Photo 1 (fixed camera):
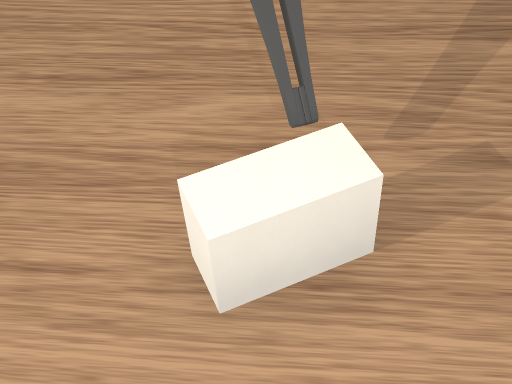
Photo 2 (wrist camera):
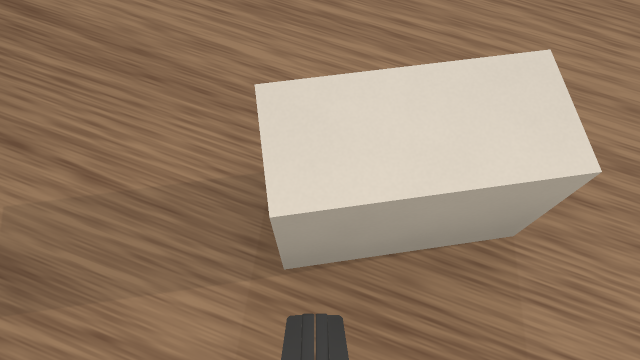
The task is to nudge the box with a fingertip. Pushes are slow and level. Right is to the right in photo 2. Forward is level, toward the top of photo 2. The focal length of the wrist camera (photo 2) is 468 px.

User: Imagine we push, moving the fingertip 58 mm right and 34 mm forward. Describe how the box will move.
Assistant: It slides, and turns counterclockwise by about 10° (seen from above).
